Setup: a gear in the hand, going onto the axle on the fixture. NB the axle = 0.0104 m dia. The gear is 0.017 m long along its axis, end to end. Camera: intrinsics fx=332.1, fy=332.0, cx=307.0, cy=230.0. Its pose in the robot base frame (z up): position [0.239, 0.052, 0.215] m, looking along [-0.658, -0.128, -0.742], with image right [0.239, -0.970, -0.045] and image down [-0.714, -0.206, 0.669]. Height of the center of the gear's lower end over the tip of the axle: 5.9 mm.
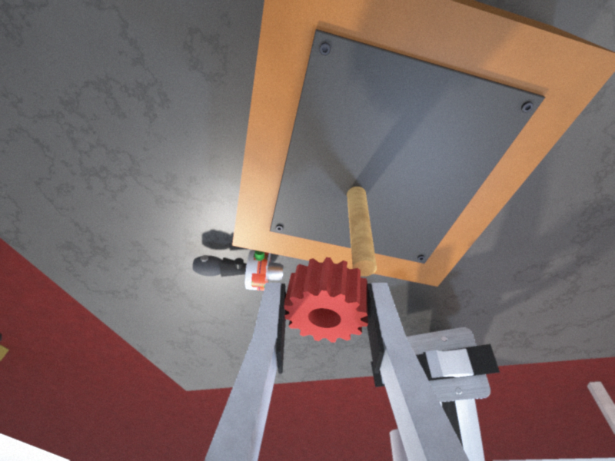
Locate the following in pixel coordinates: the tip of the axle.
(364, 268)
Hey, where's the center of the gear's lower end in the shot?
(328, 285)
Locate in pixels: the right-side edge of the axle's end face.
(376, 268)
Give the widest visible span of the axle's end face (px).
24 px
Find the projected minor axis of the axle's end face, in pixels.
16 px
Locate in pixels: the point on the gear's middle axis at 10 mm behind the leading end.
(326, 303)
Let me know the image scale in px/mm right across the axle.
2.3
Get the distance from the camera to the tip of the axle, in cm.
14.7 cm
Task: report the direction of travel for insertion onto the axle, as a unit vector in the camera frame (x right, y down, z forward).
[0.04, -0.67, 0.74]
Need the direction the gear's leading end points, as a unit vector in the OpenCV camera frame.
[0.14, -0.64, 0.75]
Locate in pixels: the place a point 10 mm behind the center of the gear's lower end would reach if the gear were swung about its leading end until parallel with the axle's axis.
(328, 304)
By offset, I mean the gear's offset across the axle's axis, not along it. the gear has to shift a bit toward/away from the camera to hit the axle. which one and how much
toward, 2.9 mm
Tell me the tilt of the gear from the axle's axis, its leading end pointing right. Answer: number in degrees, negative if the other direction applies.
5.2
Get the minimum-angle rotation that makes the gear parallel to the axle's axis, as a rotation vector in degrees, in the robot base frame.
[6, 0, 0]
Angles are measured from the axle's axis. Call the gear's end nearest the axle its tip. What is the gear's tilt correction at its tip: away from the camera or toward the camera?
The tip needs 2.1° toward the camera.
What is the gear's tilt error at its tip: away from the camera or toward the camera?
The tip is off by 2.1° away from the camera.
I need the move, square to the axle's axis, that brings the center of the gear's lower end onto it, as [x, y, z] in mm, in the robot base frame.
[8.3, -14.0, 0.0]
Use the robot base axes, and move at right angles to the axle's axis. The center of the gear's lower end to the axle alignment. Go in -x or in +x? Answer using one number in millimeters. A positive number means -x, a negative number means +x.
-8.3
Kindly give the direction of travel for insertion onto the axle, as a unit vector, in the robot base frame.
[0.00, 0.00, -1.00]
